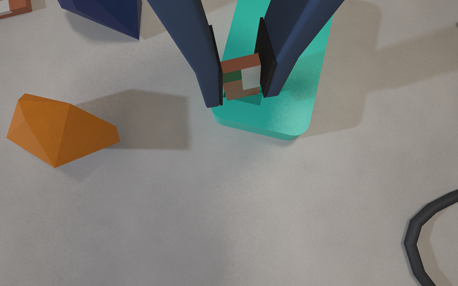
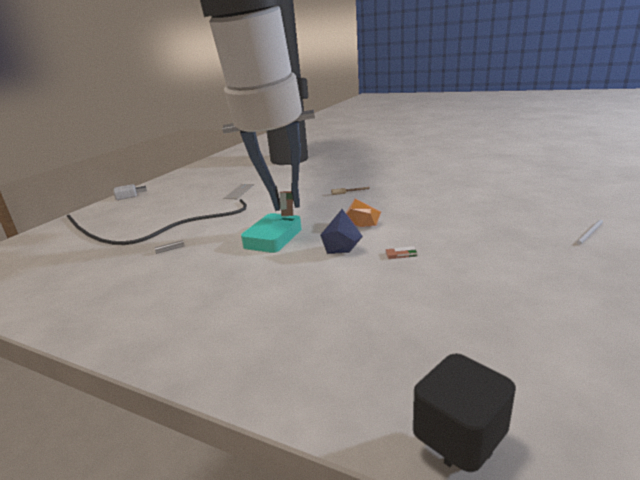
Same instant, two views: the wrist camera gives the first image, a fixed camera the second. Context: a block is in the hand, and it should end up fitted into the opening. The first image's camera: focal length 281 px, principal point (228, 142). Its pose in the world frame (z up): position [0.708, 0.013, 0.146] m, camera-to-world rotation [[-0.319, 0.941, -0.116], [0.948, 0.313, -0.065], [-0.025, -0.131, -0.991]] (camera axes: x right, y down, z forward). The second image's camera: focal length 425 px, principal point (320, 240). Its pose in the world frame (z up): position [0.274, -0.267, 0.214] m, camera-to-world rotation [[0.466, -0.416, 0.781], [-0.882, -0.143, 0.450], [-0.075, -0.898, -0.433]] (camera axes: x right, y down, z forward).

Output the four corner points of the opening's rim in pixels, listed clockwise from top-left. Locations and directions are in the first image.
(226, 81), (263, 90), (259, 105), (222, 97)
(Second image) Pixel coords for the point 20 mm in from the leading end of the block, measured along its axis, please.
(286, 200)
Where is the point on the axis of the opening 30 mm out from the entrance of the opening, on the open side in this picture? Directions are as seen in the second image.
(284, 195)
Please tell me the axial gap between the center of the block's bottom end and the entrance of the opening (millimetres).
4 mm
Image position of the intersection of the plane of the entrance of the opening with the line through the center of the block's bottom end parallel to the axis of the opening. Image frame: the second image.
(287, 218)
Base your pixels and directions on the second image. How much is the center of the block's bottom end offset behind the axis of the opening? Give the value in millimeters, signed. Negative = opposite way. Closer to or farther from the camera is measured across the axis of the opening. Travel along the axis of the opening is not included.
1
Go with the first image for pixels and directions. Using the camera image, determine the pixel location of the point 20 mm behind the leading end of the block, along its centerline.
(240, 75)
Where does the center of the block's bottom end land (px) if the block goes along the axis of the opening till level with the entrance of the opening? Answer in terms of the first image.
(241, 95)
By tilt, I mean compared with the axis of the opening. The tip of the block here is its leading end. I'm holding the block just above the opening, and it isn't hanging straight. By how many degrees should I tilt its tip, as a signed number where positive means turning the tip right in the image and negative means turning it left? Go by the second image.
2.8°
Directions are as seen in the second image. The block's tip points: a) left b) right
a
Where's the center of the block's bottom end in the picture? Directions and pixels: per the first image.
(242, 92)
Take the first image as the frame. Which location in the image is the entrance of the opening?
(243, 93)
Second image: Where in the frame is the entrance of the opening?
(287, 219)
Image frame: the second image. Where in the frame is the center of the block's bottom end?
(287, 215)
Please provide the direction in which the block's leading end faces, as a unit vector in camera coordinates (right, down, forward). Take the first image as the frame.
[0.08, 0.16, 0.98]
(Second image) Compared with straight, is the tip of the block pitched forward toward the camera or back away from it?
The tip is pitched back away from the camera.
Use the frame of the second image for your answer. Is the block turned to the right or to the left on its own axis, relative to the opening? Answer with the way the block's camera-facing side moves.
right
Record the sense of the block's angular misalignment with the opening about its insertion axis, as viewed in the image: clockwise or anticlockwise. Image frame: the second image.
anticlockwise
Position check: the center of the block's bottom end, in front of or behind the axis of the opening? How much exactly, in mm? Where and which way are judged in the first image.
in front, 1 mm
